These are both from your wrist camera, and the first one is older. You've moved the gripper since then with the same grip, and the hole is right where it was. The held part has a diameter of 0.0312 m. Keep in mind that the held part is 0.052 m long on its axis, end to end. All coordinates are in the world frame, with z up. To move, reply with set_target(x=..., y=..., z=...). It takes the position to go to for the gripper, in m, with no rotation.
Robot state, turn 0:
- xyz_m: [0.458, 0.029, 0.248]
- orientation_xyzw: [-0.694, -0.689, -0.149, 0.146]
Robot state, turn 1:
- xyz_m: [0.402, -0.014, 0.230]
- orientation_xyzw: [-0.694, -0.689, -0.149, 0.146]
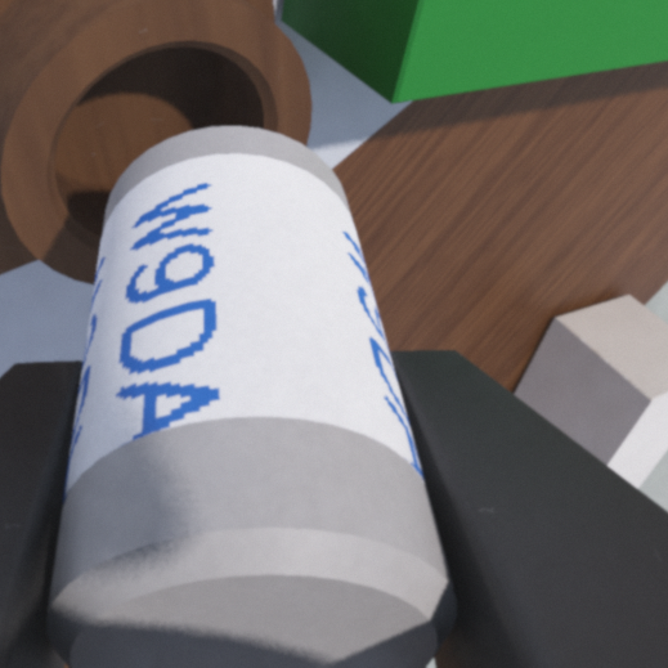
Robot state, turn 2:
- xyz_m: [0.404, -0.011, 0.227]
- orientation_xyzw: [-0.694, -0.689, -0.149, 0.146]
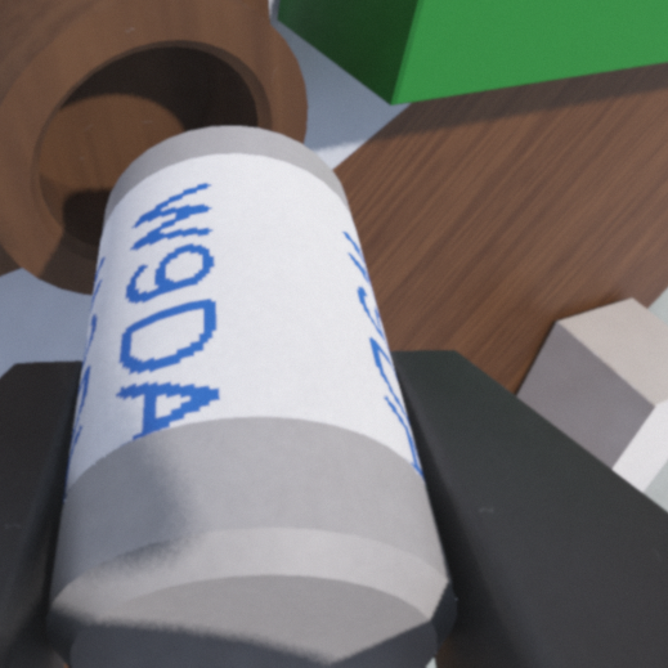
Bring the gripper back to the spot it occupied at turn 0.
set_target(x=0.458, y=0.029, z=0.248)
